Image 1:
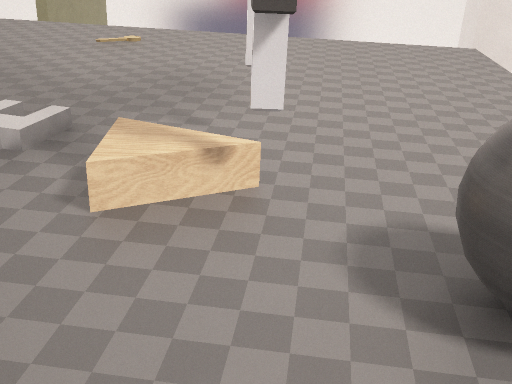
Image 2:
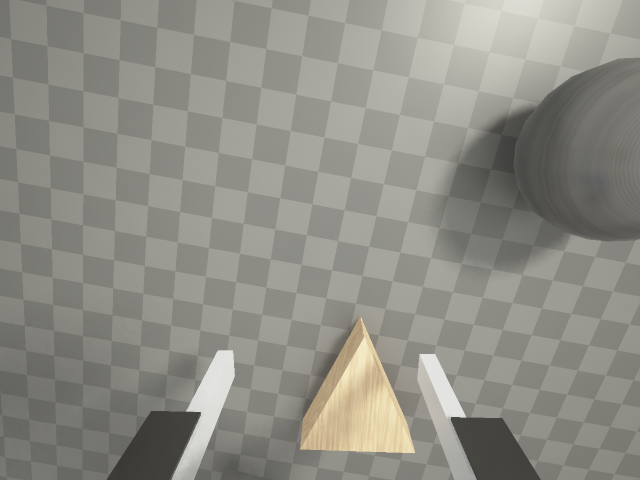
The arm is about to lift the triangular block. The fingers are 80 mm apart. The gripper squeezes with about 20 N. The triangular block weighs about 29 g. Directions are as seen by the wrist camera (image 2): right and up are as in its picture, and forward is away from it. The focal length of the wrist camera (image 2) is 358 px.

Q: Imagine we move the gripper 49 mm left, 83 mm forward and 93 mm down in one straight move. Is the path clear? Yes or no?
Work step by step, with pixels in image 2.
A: Path of the gripper's tip: [325, 363] to [251, 459]
Height above the table: 44 mm to -10 mm
After 55 mm, a finger hits the triangular block at [364, 422].
Answer: No

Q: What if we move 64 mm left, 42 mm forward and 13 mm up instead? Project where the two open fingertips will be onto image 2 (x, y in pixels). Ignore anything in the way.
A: [137, 313] and [280, 315]

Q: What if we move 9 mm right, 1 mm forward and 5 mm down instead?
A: [255, 372] and [437, 375]
